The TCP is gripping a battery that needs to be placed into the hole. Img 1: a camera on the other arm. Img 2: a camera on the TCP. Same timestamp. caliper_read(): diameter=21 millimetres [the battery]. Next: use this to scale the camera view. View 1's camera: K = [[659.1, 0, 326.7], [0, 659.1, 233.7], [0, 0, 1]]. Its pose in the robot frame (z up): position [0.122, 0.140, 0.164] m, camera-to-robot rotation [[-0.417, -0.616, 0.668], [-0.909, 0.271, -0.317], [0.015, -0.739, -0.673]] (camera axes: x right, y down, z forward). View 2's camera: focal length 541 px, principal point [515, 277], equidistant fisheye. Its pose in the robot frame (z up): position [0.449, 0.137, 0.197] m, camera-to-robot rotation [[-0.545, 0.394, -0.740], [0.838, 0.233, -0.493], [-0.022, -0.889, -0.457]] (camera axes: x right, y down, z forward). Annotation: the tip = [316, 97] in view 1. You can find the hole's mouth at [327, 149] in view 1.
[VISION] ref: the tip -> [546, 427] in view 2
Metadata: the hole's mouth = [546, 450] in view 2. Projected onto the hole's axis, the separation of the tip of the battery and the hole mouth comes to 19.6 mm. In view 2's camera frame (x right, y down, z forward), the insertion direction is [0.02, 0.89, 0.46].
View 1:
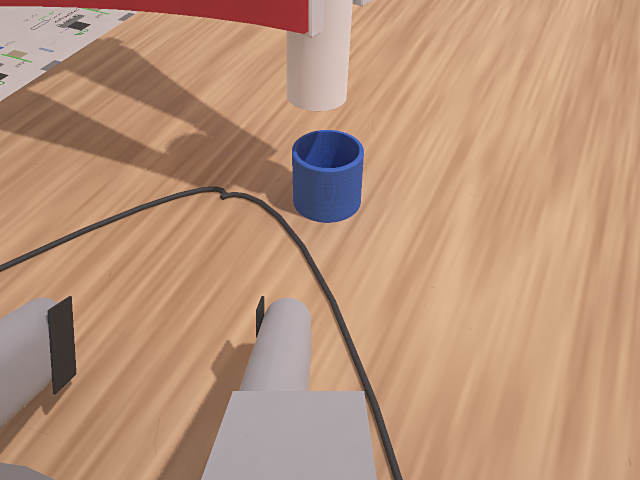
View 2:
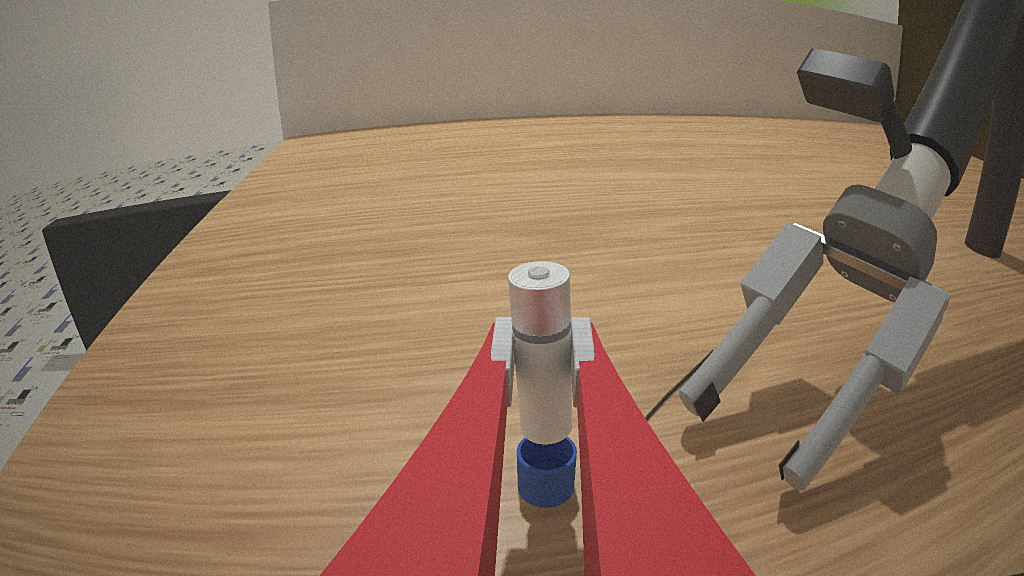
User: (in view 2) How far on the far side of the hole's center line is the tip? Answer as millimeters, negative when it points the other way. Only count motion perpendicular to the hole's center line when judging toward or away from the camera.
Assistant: -5.6
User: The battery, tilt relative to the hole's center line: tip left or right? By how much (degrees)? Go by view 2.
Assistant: 2.6° right
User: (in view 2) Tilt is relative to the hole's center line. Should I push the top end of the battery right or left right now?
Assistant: Right
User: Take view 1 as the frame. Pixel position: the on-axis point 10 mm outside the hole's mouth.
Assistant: [328, 126]
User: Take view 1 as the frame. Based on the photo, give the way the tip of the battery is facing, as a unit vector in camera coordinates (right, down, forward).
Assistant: [-0.04, 0.76, 0.64]
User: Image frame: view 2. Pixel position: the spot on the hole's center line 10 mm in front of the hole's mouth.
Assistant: [547, 434]
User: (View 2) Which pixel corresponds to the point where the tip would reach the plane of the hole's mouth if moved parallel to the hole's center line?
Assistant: [545, 459]
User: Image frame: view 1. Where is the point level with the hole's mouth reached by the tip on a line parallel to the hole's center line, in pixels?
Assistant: [316, 143]
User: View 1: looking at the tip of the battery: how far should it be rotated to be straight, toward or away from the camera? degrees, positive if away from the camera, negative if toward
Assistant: +2.2°
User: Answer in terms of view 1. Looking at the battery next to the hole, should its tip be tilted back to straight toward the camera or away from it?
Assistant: Its tip should be tilted back away from the camera.
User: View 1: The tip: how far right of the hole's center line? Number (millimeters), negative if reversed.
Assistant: -4.3
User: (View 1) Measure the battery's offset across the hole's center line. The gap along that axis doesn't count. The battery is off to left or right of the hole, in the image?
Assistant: Left
